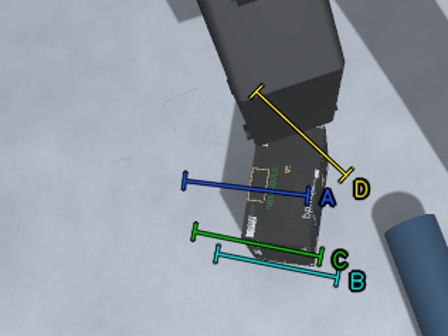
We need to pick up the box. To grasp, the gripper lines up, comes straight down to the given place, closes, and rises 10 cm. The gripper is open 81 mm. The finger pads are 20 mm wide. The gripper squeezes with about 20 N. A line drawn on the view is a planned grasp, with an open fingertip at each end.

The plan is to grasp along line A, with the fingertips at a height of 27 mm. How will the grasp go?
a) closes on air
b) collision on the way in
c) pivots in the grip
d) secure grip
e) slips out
b
